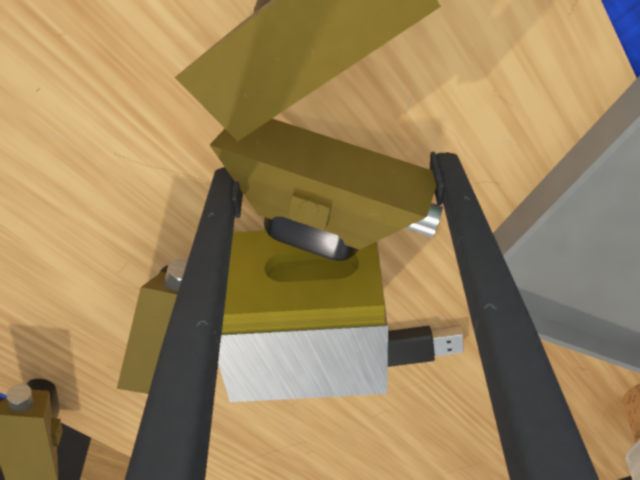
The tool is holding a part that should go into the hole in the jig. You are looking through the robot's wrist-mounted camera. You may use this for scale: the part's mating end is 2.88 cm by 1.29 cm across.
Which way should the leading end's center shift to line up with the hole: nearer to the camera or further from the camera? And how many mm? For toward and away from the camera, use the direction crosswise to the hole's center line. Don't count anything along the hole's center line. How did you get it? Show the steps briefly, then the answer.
Leading end at [310, 237], hole at [311, 264]
Gap along the axis ≈ 13.4 mm
Pushed straight in, it lands at [313, 270]
Its miss has a component of 5.3 px nearer to the camera
Scale that way ≈ 2.32 px/mm
Offset = 5.3 / 2.32 = 2.3 mm
So: Further, 2.3 mm
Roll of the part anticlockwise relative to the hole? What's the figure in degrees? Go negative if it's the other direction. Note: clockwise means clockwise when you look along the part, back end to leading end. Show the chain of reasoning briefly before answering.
Across its leading end, its midline runs from [267, 223] to [354, 253]
Matched to the hole, that would run from [264, 232] to [355, 243]
So it's rolled about 19° clockwise
So: -19
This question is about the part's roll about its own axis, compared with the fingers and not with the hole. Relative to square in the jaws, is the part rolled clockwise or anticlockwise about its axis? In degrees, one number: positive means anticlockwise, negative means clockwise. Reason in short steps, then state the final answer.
Across its leading end, its midline runs from [267, 223] to [354, 253]
Square in the fingers, that would run from [264, 231] to [355, 243]
So it's rolled about 18° clockwise
So: -18
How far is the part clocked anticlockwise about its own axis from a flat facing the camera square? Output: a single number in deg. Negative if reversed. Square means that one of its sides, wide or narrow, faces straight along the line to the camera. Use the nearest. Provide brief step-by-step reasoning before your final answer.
Across its leading end, its midline runs from [267, 223] to [354, 253]
Square to the camera, that would run from [265, 227] to [355, 248]
So it's rolled about 10° clockwise
So: -10
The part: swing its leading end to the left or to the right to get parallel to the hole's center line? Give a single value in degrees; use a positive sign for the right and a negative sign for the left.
14
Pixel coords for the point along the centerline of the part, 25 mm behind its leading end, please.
[326, 167]
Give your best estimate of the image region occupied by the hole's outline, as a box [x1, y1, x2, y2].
[265, 248, 358, 282]
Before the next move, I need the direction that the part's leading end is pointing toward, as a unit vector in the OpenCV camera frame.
[-0.18, 0.75, 0.64]
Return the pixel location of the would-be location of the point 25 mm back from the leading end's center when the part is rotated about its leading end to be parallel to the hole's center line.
[303, 168]
